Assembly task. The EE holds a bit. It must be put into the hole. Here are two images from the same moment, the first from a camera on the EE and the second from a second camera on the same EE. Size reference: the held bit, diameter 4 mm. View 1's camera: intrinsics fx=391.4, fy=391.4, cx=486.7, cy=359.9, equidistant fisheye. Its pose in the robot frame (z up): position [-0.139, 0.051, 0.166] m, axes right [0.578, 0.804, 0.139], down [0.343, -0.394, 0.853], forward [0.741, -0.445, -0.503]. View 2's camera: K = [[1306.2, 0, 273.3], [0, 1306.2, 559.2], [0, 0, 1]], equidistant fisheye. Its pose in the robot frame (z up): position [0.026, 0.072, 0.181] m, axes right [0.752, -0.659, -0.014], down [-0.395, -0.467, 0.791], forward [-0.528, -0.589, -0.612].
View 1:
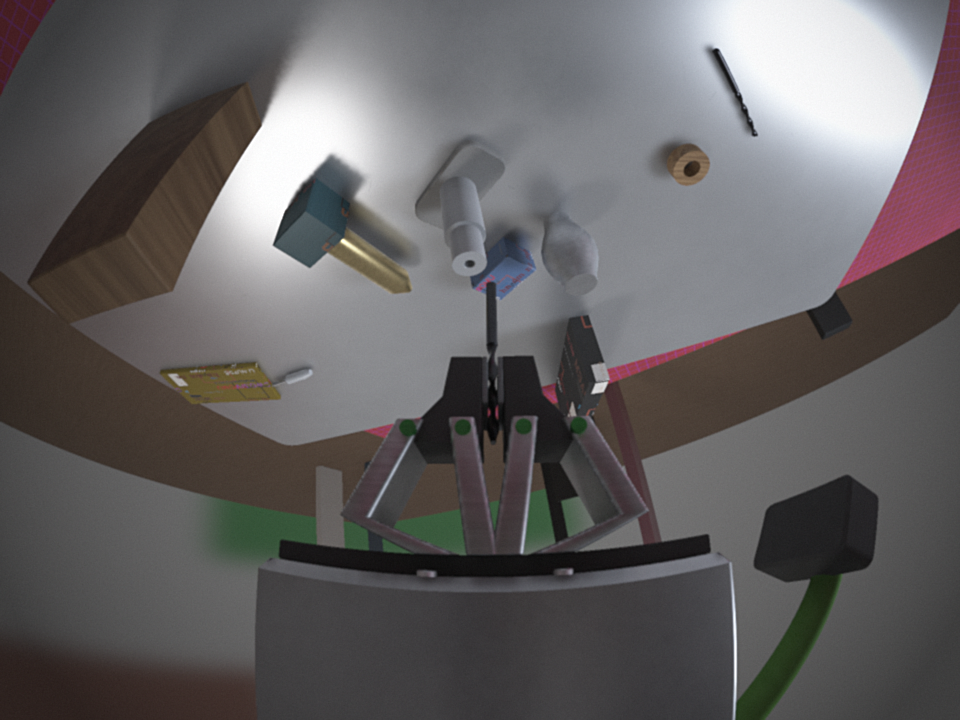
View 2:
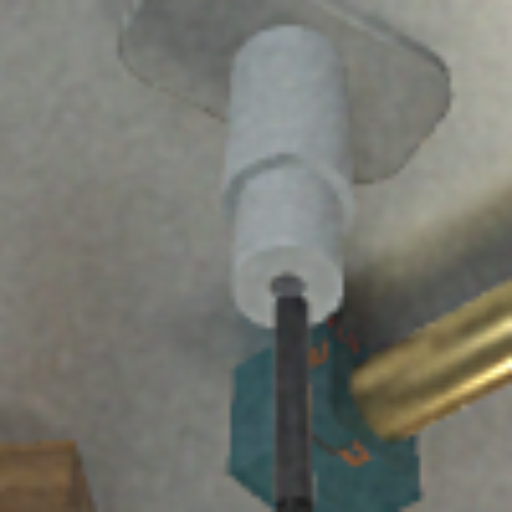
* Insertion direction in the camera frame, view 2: [0.01, -0.79, 0.61]
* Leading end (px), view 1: (491, 284)
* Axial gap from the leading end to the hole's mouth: 10.7 mm
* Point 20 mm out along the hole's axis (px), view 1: (475, 302)
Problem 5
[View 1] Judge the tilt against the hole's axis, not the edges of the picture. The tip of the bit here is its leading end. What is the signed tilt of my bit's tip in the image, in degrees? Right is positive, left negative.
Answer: 8°
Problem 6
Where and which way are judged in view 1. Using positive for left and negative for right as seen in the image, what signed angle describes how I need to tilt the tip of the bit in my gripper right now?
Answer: 8°
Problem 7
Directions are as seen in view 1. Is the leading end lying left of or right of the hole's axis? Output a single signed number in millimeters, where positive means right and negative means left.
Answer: +6.8
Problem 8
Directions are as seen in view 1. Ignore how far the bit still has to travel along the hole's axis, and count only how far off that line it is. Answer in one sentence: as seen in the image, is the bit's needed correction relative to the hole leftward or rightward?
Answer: Its needed correction is leftward.
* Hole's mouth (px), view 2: (287, 288)
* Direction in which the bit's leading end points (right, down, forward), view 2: [-0.01, -0.86, 0.50]
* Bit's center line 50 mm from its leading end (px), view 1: (492, 405)
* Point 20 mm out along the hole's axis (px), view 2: (286, 403)
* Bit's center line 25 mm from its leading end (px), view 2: (294, 485)
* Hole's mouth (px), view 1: (469, 264)
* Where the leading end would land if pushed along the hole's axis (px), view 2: (291, 244)
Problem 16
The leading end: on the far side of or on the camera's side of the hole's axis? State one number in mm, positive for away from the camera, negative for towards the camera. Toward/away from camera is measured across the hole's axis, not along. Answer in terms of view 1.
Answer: +1.9
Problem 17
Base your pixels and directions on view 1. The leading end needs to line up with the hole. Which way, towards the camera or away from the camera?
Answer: Towards
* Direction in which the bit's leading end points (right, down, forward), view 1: [-0.01, -0.86, 0.50]
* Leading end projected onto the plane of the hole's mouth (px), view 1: (487, 264)
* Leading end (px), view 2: (291, 302)
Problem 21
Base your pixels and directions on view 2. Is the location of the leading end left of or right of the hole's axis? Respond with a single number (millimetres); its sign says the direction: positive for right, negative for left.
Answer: +0.5
